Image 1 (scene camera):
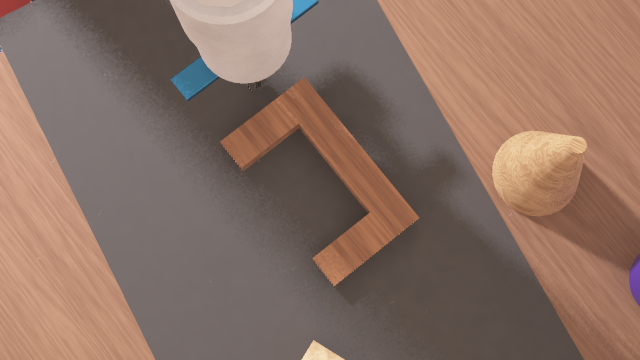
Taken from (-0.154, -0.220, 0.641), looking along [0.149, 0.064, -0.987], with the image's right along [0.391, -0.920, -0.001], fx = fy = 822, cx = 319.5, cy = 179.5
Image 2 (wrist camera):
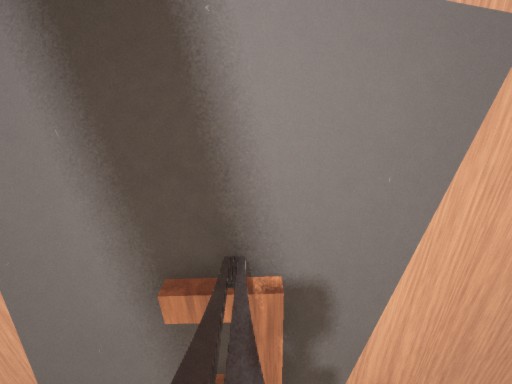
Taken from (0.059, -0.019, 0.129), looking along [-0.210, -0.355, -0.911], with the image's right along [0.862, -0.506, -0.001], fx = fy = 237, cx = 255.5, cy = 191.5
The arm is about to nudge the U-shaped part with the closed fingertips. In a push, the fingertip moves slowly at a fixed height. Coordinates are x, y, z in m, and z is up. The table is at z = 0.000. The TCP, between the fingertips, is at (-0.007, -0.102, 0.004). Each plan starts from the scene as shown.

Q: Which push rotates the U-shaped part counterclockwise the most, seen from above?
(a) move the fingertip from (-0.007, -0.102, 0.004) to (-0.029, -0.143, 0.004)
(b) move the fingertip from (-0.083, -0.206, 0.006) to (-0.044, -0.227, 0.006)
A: (b)
